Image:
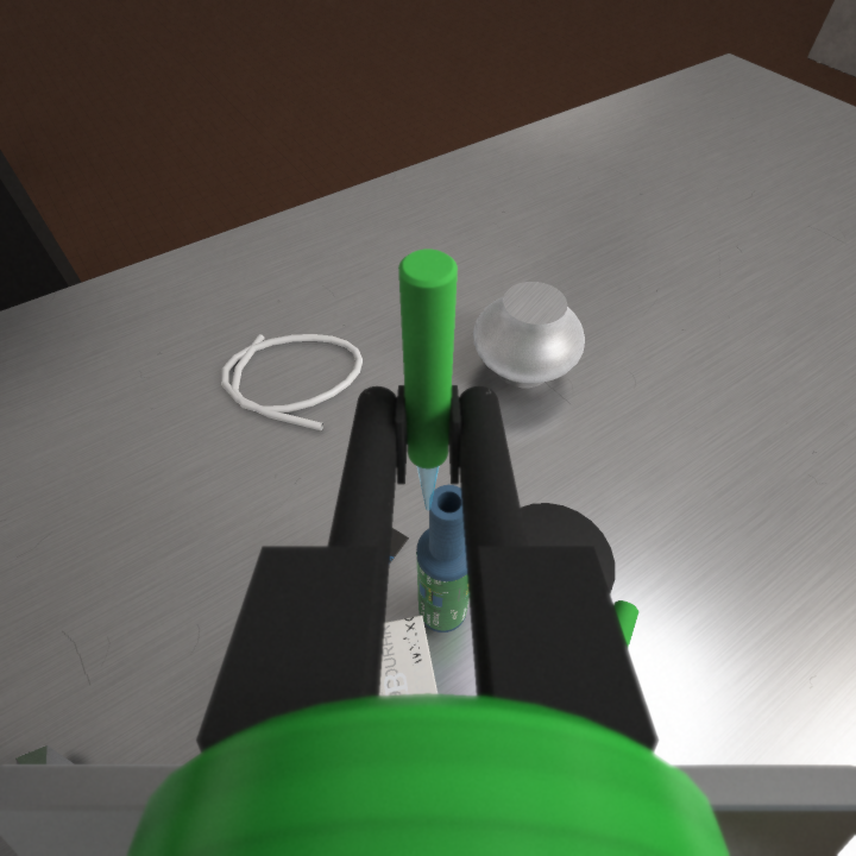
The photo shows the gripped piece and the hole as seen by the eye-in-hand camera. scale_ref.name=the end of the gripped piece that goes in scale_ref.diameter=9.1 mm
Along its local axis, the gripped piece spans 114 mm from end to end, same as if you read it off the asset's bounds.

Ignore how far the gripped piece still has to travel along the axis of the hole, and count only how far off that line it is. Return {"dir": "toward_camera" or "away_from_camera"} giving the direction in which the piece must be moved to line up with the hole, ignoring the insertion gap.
{"dir": "away_from_camera"}
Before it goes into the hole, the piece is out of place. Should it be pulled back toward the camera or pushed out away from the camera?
Pushed out
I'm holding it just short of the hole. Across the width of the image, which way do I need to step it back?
To the right.
